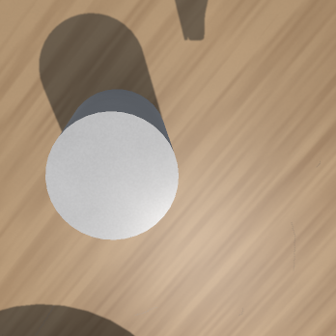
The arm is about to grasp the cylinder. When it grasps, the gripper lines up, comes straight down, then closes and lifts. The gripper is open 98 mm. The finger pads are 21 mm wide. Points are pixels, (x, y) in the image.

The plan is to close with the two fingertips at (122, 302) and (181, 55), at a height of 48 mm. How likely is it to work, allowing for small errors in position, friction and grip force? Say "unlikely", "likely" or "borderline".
likely
